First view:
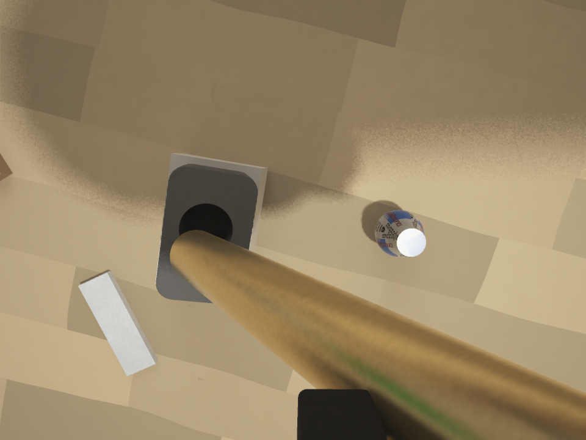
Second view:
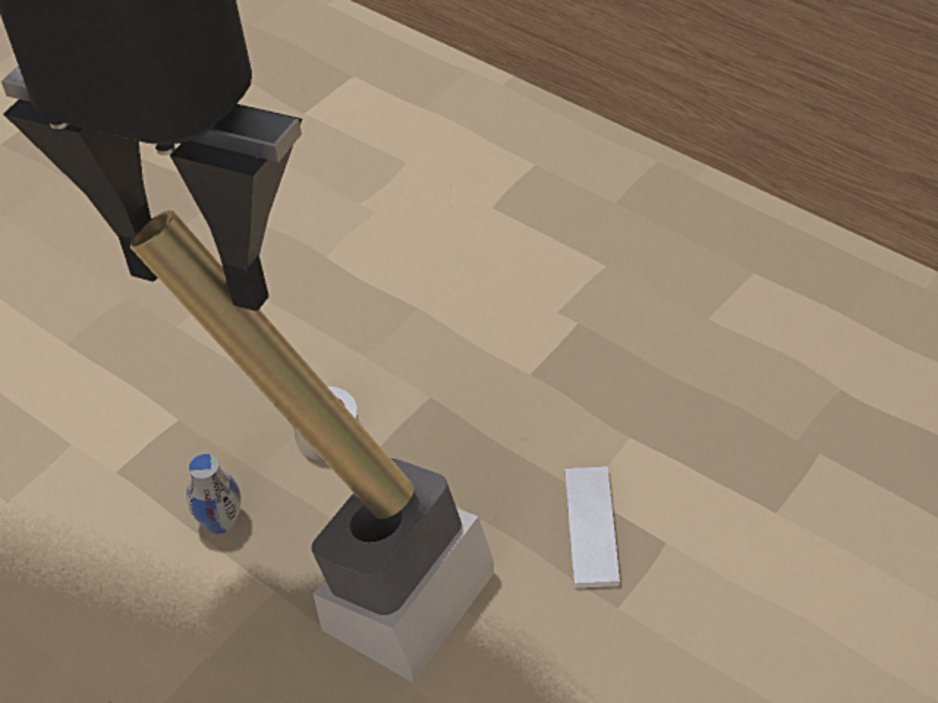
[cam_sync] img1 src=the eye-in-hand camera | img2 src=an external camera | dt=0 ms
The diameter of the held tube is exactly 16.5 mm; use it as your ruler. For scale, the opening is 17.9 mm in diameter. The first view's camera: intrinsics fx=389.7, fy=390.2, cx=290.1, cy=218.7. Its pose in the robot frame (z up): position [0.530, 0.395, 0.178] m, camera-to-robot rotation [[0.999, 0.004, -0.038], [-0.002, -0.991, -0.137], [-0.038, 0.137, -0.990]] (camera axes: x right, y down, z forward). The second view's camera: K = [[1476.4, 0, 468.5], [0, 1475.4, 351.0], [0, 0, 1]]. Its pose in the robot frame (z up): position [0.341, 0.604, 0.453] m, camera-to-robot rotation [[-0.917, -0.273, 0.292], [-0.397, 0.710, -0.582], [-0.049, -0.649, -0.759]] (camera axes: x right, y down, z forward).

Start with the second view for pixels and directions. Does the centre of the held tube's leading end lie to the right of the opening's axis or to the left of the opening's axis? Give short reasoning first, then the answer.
Leading end at [393, 499], opening at [375, 521]
Gap along the axis ≈ 3.2 mm
Pushed straight in, it lands at [395, 505]
Its miss has a component of 24.2 px to the right
Scale that way ≈ 3.04 px/mm
Offset = 24.2 / 3.04 = 8.0 mm
=> Right

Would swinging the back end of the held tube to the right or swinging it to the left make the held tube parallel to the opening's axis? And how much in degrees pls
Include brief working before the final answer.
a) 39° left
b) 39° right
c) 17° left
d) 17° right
Leading end at [393, 499]
50 mm back along its center line: [301, 396]
If it were straight, that would be at [350, 393]
The difference has a component of 46.6 px to the left
At about 3.23 px/mm, that's 46.6 / 3.23 = 14.4 mm
Its back end leans asin(14.4 / 50) = 17° that way, so its leading end points to the right
=> d

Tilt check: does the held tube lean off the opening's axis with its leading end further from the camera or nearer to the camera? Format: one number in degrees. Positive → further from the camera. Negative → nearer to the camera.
-14

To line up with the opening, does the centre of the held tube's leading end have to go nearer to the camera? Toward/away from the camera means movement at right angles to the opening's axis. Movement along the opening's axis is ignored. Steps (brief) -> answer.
Leading end at [393, 499], opening at [375, 521]
Gap along the axis ≈ 3.2 mm
Pushed straight in, it lands at [395, 505]
Its miss has a component of 6.3 px further from the camera
Scale that way ≈ 2.17 px/mm
Offset = 6.3 / 2.17 = 2.9 mm
=> Yes
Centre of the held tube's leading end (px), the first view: [194, 254]
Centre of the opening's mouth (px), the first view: [206, 229]
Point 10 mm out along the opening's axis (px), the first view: [205, 236]
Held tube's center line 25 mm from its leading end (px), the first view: [224, 272]
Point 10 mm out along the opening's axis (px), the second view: [367, 501]
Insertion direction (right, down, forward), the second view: [0.23, 0.72, 0.66]
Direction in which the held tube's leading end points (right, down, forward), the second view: [0.55, 0.69, 0.46]
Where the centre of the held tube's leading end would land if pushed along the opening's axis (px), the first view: [195, 251]

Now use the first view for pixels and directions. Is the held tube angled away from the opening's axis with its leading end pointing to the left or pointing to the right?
Left

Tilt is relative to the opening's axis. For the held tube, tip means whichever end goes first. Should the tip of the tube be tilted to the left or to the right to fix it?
The tip should be tilted to the right.
